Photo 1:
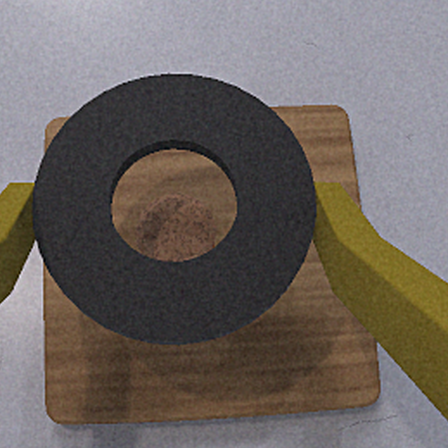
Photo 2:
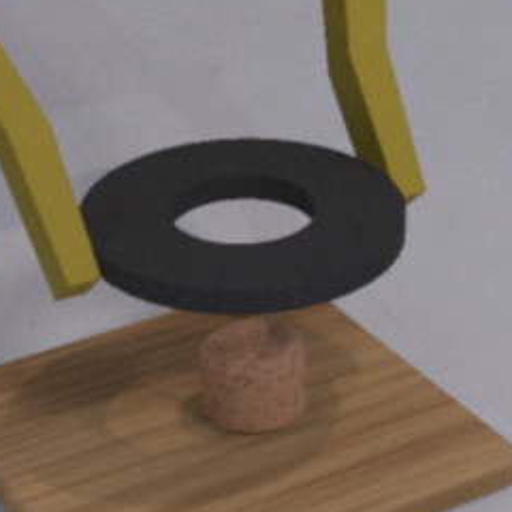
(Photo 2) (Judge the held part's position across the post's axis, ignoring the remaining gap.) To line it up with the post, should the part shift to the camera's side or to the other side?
the camera's side
